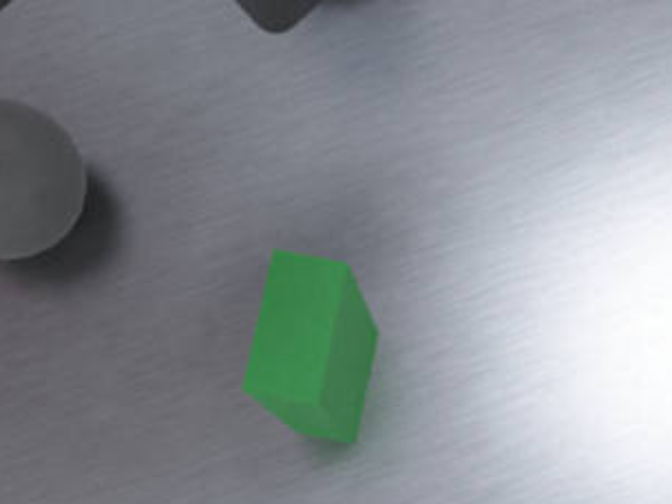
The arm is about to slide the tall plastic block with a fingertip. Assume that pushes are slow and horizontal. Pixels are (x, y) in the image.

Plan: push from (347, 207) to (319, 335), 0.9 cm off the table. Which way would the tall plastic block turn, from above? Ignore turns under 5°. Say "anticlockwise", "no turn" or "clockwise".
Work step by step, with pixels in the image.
In the image, it goes mostly down.
The center of mass is at (319, 357). Projected to the push's height, it's at (335, 379).
The push's line passes left of the center of mass.
Pushing down, left of the center of mass, turns it counterclockwise.
Answer: anticlockwise
